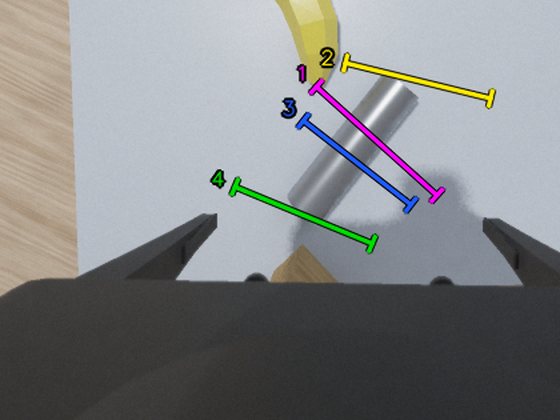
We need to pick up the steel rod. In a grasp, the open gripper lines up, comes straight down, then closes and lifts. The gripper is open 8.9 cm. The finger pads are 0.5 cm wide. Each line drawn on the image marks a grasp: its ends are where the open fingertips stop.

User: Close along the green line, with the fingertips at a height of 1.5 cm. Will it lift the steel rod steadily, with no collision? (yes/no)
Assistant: no
